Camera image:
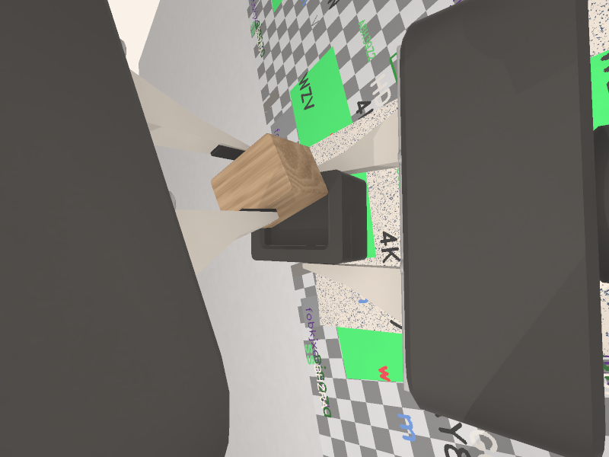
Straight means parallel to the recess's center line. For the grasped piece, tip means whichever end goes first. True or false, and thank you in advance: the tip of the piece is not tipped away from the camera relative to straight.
False
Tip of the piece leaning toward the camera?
No
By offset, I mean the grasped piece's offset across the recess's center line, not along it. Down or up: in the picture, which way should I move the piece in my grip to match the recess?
down
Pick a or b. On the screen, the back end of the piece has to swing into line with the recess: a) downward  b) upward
b
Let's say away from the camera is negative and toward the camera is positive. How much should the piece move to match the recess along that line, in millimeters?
+3.0 mm
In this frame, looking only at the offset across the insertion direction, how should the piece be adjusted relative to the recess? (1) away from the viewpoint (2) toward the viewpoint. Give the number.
2
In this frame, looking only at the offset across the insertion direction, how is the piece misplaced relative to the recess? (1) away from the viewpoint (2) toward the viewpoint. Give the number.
1
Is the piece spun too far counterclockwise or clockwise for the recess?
Counterclockwise
